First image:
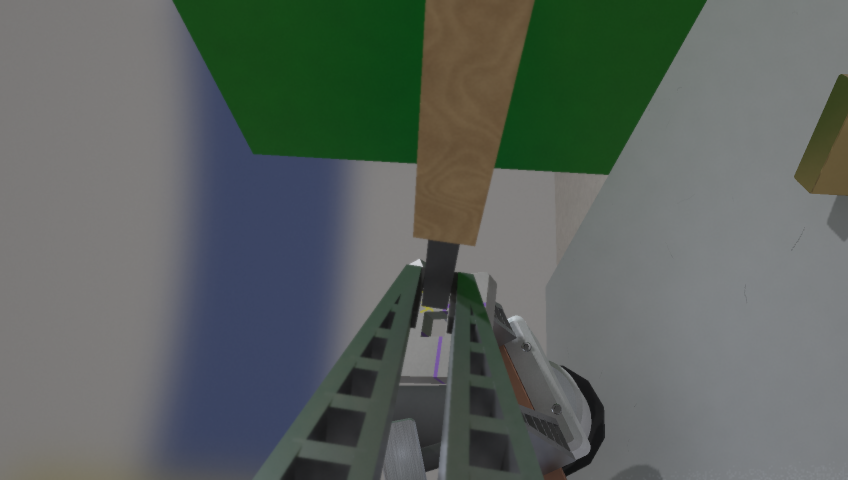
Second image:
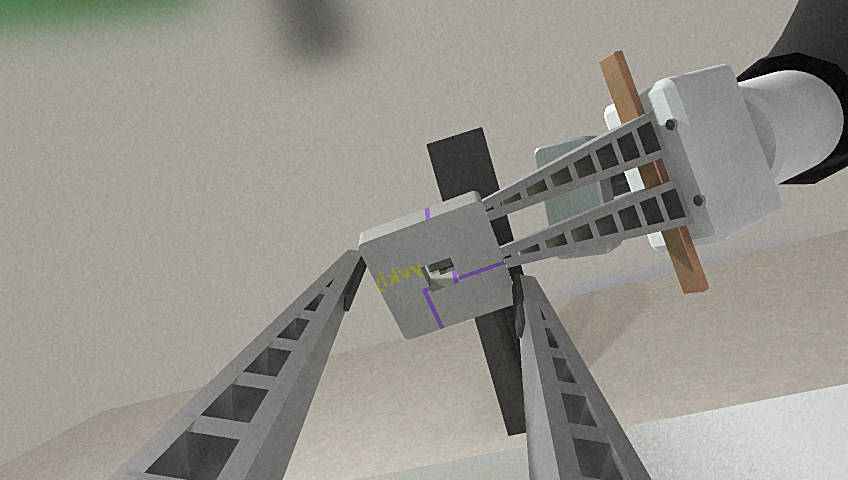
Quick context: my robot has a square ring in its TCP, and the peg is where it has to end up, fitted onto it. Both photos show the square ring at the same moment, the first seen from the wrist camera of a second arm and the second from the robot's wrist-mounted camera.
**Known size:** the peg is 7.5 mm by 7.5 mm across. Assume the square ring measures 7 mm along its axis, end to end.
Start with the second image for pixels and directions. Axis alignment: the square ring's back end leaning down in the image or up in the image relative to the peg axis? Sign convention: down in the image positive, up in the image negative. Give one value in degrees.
27.8
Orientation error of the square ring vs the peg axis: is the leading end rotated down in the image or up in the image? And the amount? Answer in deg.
27.8° up
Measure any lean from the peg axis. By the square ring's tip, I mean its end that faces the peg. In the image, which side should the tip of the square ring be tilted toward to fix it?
Right
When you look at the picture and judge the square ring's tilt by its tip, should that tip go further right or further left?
The tip should go further right.
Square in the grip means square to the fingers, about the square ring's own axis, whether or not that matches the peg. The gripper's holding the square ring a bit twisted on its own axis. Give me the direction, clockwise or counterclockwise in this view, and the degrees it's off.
Counterclockwise, 27.7°
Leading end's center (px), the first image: [434, 323]
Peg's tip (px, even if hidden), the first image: [435, 297]
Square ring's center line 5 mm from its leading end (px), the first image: [440, 329]
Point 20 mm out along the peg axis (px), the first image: [431, 323]
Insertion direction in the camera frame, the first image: [0.05, -0.53, -0.85]
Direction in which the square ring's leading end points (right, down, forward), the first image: [-0.44, -0.48, -0.76]
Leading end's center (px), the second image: [439, 261]
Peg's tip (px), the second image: [436, 257]
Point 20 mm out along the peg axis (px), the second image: [433, 261]
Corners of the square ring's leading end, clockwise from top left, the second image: [357, 233], [477, 188], [515, 288], [405, 326]
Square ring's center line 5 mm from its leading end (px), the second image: [440, 271]
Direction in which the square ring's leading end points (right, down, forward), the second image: [-0.05, -0.48, 0.88]
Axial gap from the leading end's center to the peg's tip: 16.5 mm
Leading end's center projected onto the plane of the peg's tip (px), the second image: [441, 258]
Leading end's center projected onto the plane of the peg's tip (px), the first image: [437, 302]
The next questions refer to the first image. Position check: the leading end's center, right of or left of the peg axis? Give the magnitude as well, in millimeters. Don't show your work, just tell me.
0.8 mm right
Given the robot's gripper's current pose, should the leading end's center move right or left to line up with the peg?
Left
